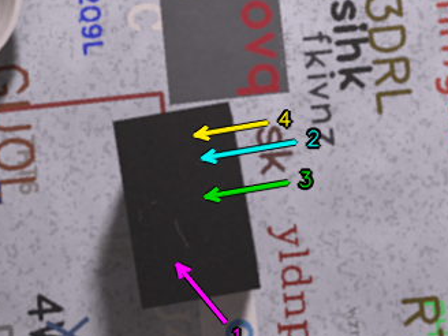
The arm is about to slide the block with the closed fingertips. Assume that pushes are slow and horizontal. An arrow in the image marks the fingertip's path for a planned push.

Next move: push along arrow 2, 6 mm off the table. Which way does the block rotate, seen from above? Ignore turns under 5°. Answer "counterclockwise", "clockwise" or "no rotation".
counterclockwise
